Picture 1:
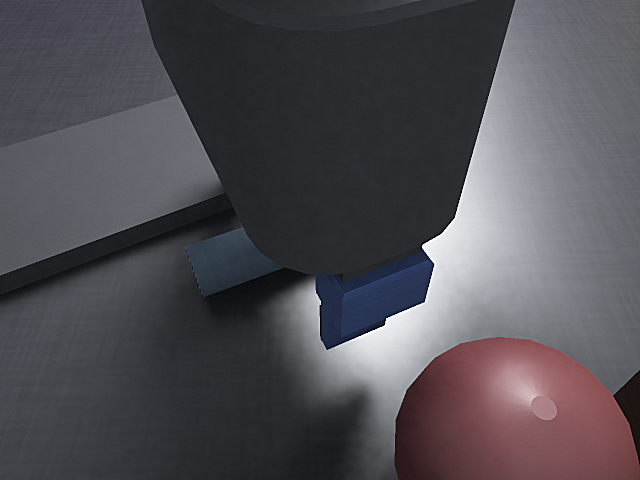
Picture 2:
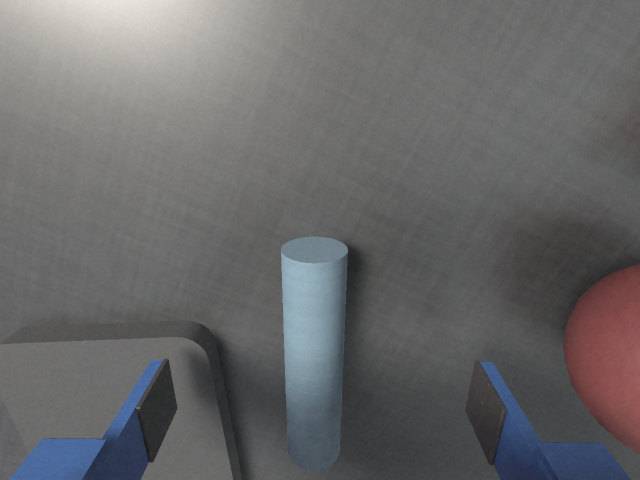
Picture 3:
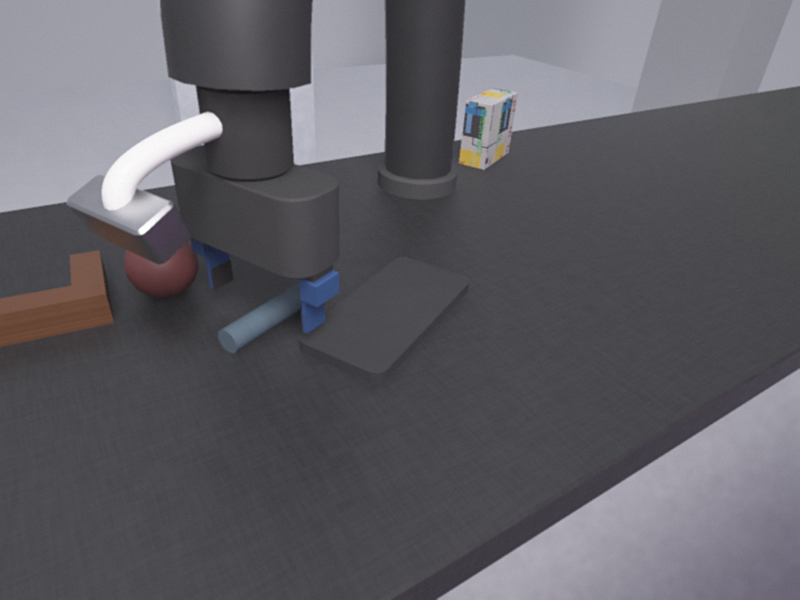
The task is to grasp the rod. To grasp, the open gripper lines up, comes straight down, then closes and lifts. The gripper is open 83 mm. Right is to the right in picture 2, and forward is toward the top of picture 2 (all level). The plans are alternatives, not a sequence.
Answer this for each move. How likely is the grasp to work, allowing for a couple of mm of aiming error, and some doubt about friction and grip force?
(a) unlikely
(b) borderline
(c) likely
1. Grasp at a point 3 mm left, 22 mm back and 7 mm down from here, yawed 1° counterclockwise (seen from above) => b
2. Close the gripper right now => a
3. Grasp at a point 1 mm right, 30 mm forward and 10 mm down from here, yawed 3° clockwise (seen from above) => c
